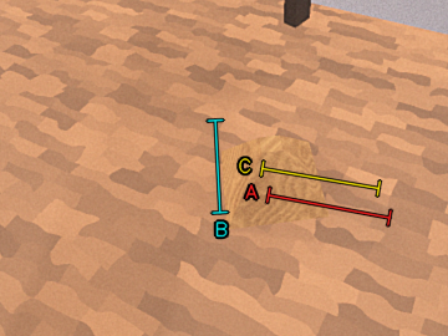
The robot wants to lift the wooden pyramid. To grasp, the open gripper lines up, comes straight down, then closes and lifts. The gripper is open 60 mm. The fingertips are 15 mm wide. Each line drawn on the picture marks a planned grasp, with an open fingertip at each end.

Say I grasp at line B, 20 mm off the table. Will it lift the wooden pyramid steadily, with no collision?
No.
